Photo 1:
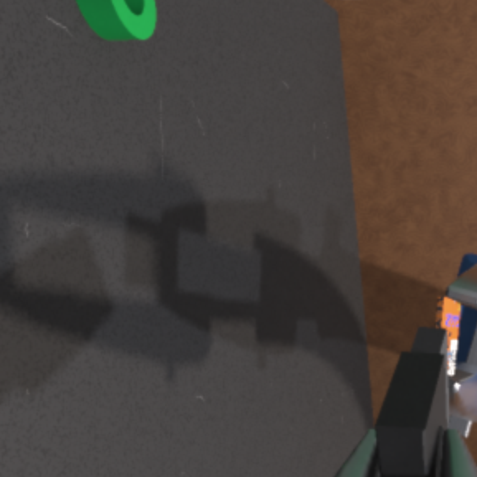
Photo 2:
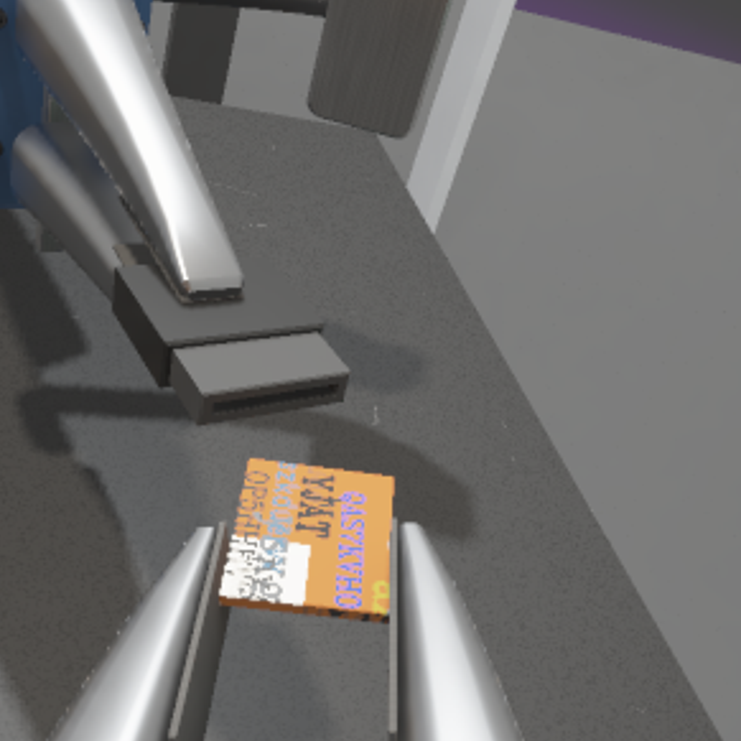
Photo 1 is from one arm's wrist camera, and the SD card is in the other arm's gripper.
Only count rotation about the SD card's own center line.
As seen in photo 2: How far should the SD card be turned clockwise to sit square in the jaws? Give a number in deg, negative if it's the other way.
-10

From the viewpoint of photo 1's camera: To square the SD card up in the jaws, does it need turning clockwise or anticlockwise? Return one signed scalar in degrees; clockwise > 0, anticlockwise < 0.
10

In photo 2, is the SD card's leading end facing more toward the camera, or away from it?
away

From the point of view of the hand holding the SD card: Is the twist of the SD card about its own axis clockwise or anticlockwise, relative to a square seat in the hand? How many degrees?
clockwise, 10 degrees
